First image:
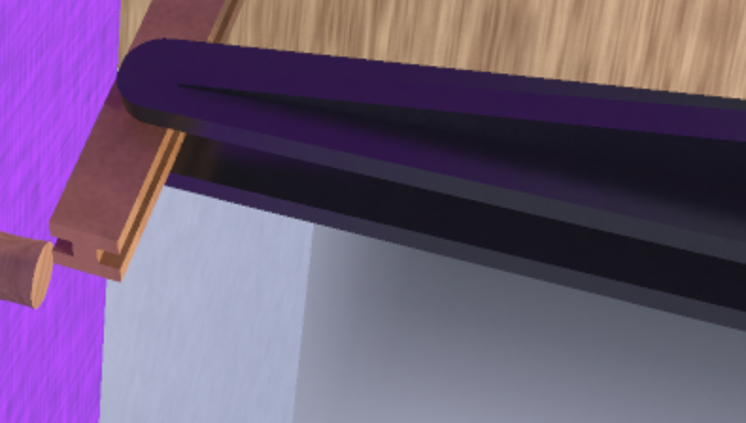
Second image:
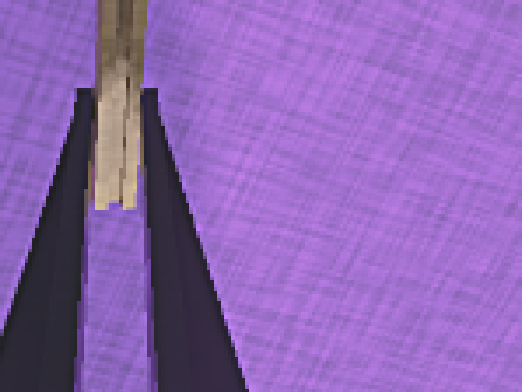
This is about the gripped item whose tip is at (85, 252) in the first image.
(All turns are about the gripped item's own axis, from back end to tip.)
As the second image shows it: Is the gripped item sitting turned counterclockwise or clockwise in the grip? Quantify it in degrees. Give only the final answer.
8 deg counterclockwise

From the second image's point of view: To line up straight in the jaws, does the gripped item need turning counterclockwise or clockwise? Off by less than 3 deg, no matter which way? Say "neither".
clockwise

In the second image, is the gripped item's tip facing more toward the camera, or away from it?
away

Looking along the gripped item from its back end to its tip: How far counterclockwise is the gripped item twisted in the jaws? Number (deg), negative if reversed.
8

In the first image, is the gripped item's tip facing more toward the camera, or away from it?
toward

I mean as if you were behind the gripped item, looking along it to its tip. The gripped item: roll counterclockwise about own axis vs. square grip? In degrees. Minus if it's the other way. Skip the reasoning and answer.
8
